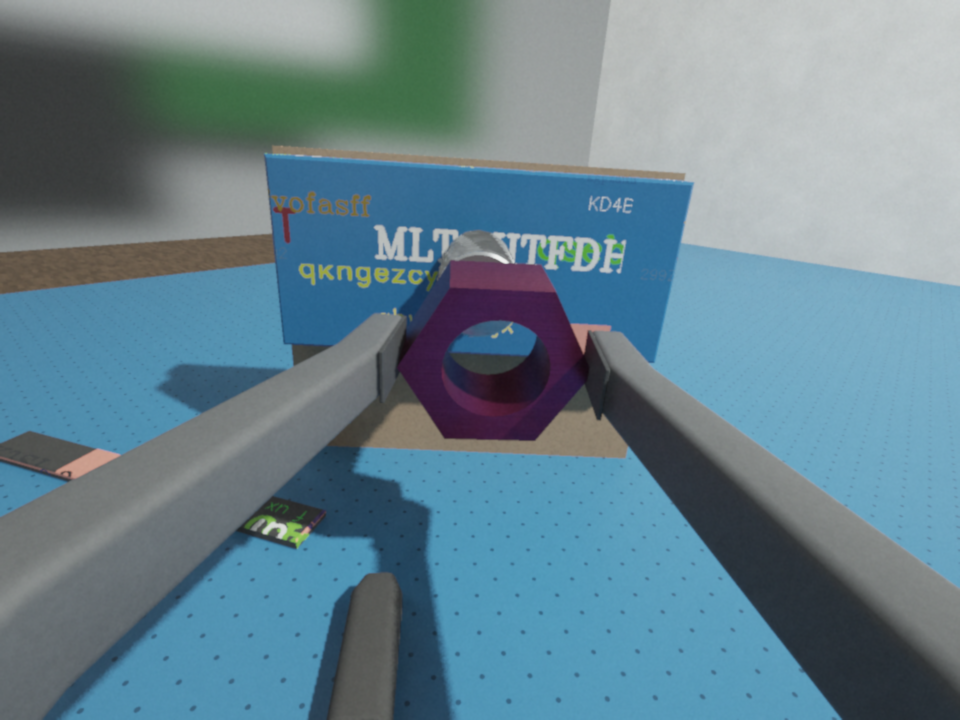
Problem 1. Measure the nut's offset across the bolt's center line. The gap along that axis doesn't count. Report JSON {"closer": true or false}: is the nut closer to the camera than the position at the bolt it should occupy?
{"closer": false}

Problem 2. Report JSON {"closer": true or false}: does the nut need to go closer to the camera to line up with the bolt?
{"closer": true}

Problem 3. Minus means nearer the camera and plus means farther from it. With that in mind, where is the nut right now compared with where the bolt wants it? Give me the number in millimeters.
+9.3 mm

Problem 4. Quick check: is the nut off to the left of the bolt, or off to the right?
It's off to the right.

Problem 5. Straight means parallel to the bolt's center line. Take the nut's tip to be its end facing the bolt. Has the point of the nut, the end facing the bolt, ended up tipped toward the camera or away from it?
Toward the camera

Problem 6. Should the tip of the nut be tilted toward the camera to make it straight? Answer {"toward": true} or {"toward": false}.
{"toward": false}

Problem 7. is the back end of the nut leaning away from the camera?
yes
